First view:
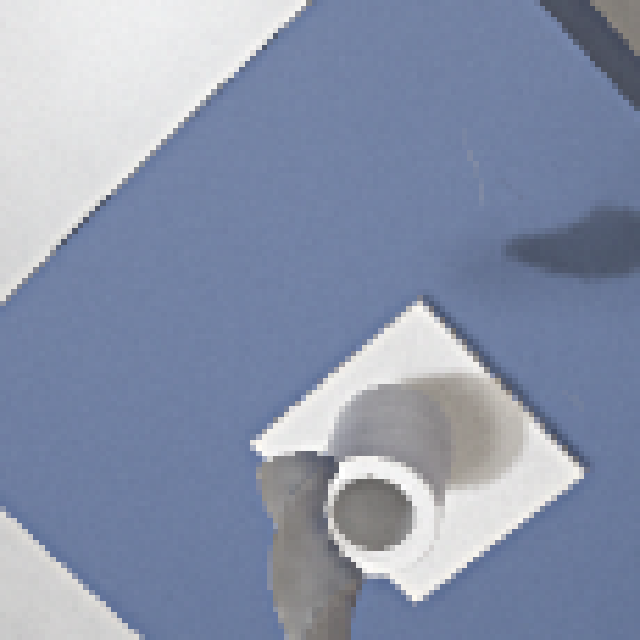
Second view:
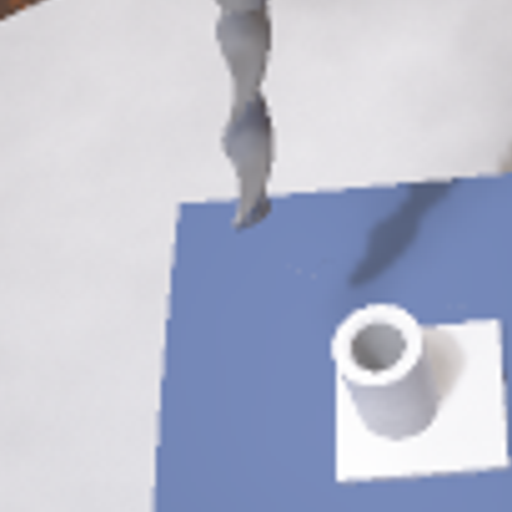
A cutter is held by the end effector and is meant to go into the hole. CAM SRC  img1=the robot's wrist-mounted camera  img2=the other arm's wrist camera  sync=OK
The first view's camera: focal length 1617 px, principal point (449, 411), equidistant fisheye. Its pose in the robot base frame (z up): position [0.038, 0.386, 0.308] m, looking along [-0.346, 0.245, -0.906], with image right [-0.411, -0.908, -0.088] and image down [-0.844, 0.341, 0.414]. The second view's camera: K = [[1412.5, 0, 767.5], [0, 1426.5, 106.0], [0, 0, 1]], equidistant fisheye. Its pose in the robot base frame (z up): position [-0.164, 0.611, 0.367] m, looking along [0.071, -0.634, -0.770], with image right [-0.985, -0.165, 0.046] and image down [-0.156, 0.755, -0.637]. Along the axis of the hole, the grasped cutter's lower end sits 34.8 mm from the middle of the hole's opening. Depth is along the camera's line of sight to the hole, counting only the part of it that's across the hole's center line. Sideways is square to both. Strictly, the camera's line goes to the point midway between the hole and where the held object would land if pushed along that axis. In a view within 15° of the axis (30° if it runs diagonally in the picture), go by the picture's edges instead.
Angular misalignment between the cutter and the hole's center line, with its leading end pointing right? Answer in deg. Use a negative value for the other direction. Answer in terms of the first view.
-14
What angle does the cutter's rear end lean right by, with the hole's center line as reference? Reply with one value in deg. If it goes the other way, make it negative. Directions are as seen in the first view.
14
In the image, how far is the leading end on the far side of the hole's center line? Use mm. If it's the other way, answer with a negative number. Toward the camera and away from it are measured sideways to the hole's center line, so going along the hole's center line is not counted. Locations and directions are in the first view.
-23
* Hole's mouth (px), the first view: (372, 518)
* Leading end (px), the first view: (298, 468)
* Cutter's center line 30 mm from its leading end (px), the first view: (318, 586)
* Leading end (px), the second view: (252, 215)
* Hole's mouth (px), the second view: (377, 343)
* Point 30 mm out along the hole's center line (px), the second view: (352, 273)
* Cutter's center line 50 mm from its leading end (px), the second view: (243, 33)
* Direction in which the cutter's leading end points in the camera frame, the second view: [-0.20, 0.76, 0.62]
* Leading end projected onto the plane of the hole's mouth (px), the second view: (287, 300)
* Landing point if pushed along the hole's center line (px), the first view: (337, 367)
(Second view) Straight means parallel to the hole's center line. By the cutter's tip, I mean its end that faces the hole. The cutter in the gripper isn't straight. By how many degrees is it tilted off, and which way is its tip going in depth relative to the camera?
6°, tip toward the camera
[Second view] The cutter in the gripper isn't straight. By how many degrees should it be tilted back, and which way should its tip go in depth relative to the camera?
6°, tip away from the camera
